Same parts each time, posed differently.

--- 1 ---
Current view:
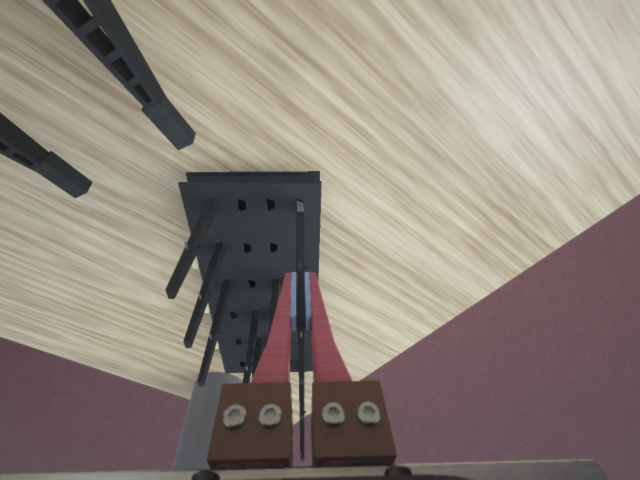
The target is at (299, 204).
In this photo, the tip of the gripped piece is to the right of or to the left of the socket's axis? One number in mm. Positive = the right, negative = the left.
0.0

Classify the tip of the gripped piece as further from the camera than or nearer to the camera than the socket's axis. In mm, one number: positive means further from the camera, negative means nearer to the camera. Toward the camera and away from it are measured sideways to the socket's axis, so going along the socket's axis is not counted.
0.0

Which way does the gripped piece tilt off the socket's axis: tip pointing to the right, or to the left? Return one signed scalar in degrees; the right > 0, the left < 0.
0

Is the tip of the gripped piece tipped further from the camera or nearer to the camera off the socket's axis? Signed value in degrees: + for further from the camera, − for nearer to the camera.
0

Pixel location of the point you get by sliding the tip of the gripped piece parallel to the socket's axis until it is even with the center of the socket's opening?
(299, 204)

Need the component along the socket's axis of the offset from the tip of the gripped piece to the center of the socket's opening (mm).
1.6

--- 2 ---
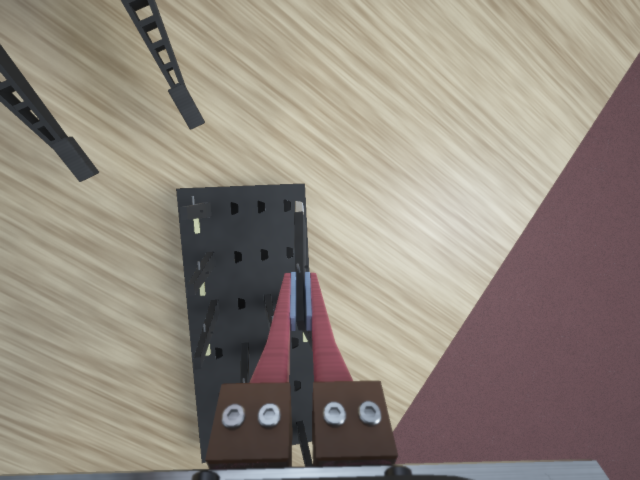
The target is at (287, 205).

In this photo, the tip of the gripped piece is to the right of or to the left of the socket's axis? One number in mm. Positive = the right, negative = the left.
4.3

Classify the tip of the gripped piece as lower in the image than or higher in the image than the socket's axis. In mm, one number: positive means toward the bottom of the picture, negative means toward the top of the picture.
0.2

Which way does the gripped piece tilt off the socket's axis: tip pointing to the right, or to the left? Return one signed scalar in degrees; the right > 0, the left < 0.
8

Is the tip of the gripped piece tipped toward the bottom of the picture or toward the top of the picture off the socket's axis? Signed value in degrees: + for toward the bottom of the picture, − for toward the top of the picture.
-28

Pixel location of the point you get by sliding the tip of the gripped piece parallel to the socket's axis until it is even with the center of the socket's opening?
(293, 205)

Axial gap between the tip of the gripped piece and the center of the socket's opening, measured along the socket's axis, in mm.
Hard to tell when looking along the axis: about 20 to 42 mm. A side view would help.

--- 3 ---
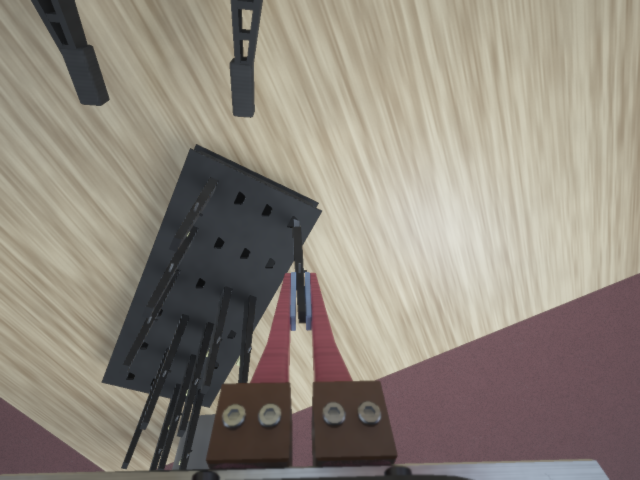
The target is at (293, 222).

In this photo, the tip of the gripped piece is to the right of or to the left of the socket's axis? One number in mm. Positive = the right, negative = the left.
1.8

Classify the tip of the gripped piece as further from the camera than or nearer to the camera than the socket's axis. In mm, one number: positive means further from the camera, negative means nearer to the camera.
1.7

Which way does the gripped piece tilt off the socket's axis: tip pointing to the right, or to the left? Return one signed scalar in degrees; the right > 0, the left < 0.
3

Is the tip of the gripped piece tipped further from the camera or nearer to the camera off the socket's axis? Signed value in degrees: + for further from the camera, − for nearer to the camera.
2

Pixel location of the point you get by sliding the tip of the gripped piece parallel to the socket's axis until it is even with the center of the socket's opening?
(296, 224)

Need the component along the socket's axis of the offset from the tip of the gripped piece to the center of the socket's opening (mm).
0.4

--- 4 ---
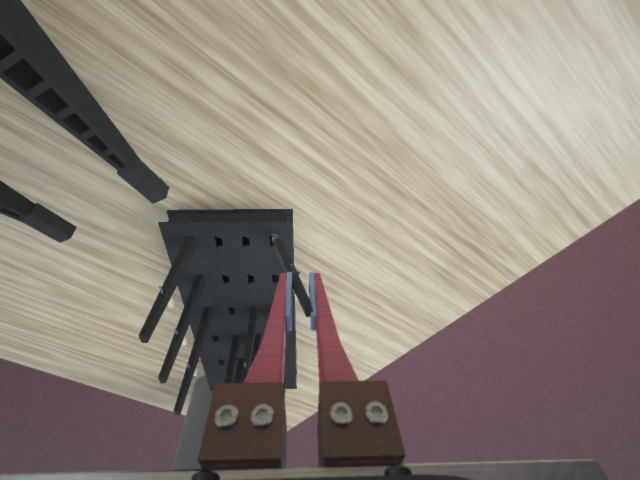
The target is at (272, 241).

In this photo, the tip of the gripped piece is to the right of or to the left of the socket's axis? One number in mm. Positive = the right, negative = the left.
1.6

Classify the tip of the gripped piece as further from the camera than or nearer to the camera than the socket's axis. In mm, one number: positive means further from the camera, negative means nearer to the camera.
-6.0

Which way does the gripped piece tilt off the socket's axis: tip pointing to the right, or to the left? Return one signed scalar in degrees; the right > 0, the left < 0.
-9

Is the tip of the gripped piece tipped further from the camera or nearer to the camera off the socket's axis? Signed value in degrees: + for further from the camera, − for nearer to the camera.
20

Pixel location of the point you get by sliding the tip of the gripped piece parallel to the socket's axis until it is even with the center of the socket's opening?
(276, 234)

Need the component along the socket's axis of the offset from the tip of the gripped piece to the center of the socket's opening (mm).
5.3

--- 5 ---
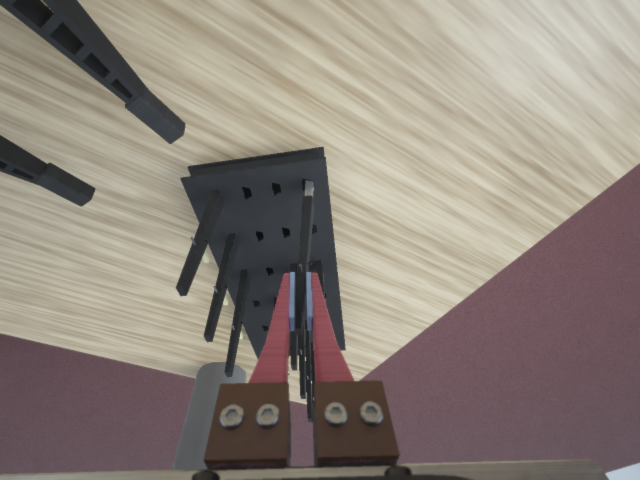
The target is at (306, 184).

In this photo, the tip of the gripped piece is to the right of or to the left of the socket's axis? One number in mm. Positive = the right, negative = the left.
2.1

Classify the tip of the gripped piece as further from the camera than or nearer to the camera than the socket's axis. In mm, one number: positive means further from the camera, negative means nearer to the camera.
-0.5

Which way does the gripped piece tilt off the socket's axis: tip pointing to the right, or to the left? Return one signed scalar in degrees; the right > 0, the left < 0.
6

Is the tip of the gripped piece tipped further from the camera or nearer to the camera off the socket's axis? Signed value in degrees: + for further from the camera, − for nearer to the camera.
-8

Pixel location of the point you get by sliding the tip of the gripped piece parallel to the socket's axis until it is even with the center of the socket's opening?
(309, 183)

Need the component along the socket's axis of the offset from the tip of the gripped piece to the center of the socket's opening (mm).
2.1

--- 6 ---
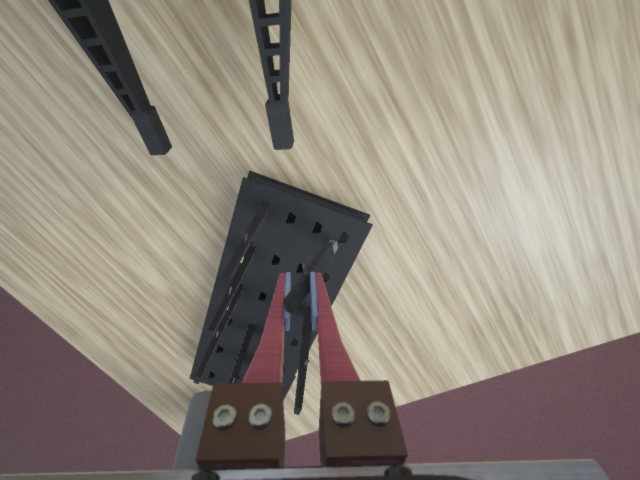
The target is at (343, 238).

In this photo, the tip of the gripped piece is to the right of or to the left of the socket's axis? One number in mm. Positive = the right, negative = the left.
-6.1

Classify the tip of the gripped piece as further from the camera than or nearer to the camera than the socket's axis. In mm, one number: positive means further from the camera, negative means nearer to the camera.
3.3

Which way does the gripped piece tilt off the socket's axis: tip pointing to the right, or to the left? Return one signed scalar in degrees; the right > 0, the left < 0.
10

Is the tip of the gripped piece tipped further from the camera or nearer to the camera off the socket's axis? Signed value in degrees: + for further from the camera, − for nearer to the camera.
14

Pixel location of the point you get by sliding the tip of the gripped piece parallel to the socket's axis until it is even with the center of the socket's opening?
(334, 242)

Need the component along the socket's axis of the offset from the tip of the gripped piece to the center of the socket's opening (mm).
2.7

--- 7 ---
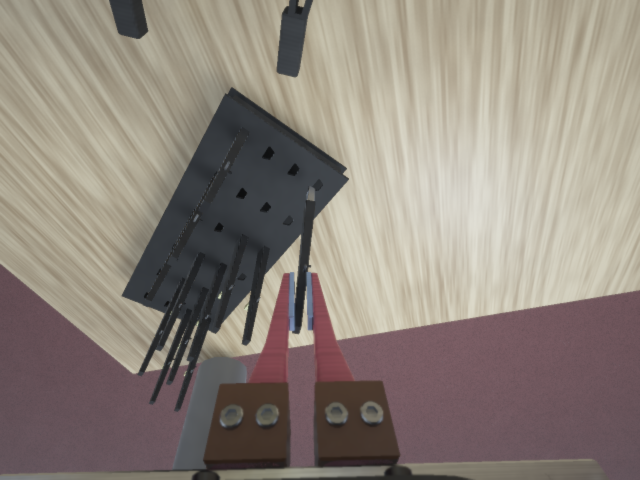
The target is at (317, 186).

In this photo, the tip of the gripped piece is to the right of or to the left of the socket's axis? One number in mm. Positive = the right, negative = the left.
-4.0

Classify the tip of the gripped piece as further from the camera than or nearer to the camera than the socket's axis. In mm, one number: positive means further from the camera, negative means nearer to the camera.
-1.9

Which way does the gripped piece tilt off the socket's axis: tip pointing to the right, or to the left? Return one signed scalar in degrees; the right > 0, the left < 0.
3

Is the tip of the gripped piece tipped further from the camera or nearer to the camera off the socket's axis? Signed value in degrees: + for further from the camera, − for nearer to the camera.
-6

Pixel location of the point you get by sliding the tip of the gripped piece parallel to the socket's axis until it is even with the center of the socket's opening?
(311, 183)

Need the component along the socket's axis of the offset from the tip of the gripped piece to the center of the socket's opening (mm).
10.1
